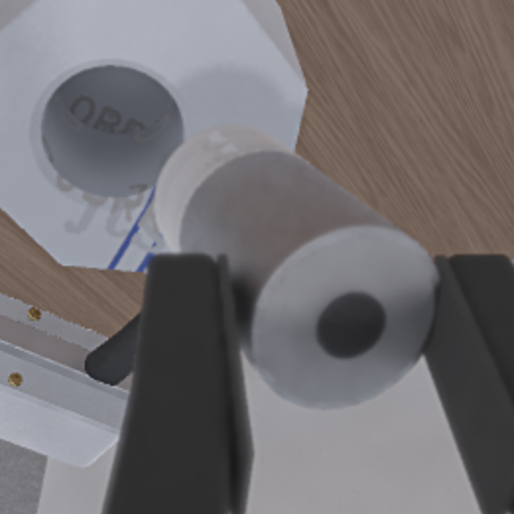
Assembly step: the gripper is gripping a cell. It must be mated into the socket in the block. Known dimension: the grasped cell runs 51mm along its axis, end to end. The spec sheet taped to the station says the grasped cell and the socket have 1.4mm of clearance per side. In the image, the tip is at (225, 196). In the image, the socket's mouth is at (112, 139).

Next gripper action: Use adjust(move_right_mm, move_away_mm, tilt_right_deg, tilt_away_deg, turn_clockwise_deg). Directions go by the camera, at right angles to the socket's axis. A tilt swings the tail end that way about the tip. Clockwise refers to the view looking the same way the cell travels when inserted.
adjust(-20.9, 0.1, -14, 10, 0)
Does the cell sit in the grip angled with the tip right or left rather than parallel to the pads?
Left
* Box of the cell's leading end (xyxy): [153, 123, 294, 264]
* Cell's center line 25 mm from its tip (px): (276, 249)
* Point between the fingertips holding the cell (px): (323, 292)
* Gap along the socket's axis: 24 mm
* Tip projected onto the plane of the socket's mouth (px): (217, 136)
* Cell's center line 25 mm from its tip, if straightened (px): (235, 278)
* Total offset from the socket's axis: 21 mm
